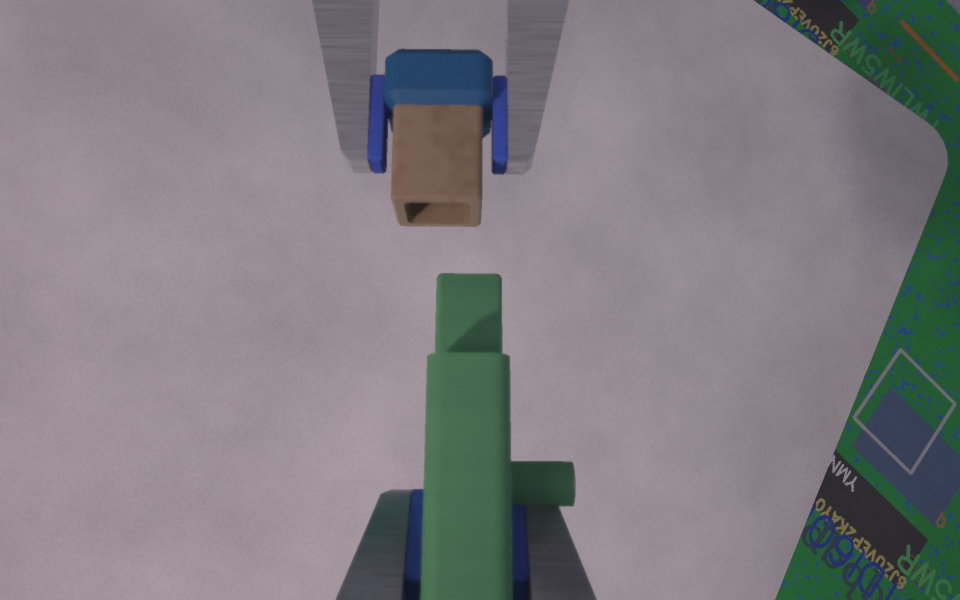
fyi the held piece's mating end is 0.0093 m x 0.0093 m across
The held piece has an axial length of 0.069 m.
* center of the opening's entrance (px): (437, 213)
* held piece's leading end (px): (469, 284)
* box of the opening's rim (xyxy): [403, 202, 470, 224]
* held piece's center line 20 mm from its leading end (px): (468, 420)
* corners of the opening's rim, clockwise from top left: (403, 202), (470, 202), (469, 224), (408, 223)
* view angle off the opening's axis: 70.7°
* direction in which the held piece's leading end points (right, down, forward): [0.01, -0.94, 0.33]
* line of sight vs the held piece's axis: 70.1°
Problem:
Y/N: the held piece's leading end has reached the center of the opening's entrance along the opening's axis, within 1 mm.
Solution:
no
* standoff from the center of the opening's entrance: 11.6 mm
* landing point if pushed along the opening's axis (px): (469, 208)
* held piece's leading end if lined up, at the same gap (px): (436, 287)
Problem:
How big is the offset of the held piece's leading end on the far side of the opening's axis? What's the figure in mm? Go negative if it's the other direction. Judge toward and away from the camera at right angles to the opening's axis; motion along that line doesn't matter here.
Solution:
-2.4
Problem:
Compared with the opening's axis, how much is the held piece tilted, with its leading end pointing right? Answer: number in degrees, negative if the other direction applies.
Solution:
0.1
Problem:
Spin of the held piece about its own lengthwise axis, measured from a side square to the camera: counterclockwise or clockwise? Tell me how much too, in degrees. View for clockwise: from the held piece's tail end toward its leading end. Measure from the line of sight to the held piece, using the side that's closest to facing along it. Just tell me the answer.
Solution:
0.0°
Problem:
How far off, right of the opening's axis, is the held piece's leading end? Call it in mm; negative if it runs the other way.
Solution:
4.8
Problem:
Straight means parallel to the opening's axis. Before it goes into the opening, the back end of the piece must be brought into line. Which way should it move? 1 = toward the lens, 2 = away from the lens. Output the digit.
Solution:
2
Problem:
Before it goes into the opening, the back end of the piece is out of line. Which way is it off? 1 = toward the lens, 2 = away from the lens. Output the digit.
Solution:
1
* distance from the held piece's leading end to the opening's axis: 5.4 mm
